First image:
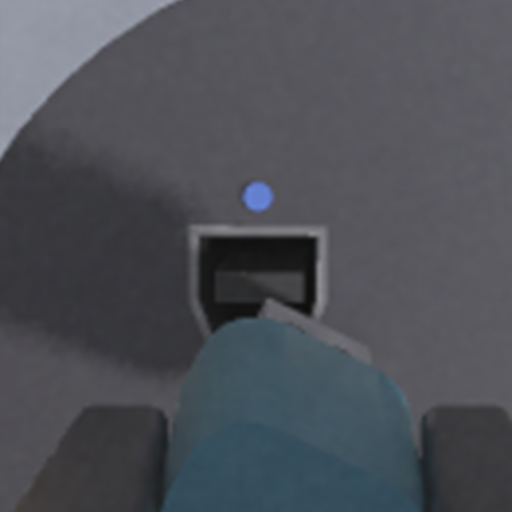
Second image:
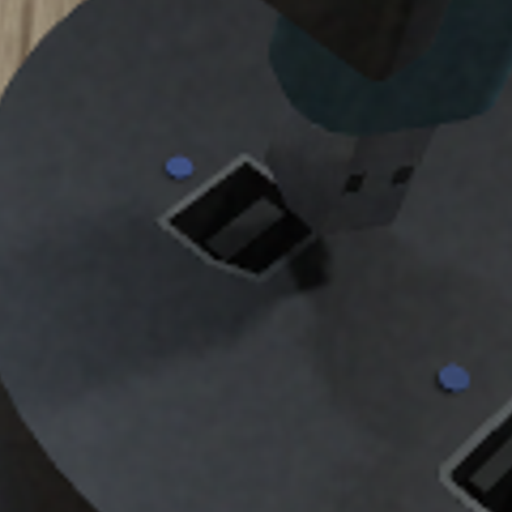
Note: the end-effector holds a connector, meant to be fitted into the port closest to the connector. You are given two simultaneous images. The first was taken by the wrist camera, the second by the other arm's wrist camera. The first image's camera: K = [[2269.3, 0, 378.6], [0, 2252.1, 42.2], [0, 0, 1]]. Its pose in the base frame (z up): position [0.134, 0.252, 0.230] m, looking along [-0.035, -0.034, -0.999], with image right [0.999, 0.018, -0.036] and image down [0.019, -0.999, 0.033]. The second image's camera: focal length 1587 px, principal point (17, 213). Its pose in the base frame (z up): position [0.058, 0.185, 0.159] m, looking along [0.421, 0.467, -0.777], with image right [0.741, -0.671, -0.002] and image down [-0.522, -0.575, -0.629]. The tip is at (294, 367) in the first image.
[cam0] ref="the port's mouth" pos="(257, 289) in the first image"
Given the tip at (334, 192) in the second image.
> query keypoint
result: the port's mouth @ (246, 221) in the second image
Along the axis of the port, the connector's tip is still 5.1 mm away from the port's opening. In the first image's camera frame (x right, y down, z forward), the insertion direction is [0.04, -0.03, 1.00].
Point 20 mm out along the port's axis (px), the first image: (229, 333)
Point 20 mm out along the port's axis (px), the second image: (281, 24)
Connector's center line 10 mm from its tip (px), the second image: (373, 95)
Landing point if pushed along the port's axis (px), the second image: (323, 236)
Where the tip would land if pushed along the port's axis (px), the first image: (299, 355)
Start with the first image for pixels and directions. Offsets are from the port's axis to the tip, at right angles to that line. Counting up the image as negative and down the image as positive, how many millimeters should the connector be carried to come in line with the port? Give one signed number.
-4.8 mm
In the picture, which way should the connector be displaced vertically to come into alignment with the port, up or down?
Up
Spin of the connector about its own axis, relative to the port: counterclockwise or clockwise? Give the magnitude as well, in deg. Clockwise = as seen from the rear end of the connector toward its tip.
Clockwise, 27°
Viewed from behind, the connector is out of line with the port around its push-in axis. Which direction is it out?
Clockwise
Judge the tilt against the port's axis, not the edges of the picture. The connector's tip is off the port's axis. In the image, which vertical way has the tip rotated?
Up
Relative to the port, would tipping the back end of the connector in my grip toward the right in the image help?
No
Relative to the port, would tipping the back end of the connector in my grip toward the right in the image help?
No
